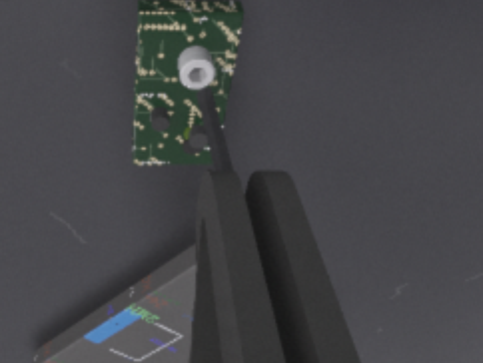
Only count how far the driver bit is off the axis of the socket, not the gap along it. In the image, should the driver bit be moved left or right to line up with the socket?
Left
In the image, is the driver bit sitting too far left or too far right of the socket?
Right
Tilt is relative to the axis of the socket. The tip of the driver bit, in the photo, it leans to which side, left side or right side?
left
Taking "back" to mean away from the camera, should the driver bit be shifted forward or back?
forward
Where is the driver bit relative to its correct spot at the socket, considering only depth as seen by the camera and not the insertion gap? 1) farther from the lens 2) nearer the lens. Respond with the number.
1
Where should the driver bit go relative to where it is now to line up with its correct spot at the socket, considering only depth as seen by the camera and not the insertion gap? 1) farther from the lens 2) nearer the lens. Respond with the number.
2
